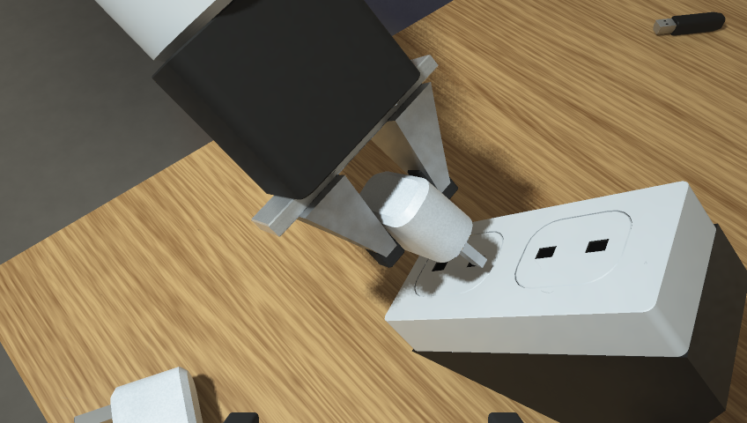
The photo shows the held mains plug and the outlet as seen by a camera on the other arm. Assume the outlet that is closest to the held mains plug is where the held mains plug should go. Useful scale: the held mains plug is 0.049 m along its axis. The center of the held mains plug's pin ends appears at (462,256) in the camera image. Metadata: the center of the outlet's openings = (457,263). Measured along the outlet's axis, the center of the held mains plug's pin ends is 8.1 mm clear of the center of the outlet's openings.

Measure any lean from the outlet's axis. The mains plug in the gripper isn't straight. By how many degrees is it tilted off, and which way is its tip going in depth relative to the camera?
10.7°, tip away from the camera

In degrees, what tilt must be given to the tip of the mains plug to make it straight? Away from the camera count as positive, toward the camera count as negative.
-10.7°

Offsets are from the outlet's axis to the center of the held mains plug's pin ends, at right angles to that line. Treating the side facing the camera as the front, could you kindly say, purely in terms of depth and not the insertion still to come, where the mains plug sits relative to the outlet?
In front of it

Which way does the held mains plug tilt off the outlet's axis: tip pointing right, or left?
Right

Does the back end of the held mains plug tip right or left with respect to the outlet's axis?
Left

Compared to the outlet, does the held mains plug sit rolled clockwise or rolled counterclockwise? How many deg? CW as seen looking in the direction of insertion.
Clockwise, 18.9°
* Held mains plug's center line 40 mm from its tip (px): (401,206)
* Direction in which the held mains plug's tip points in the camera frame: [0.67, 0.52, 0.52]
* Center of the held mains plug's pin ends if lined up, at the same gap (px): (446,251)
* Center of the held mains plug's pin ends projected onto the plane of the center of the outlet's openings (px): (473,269)
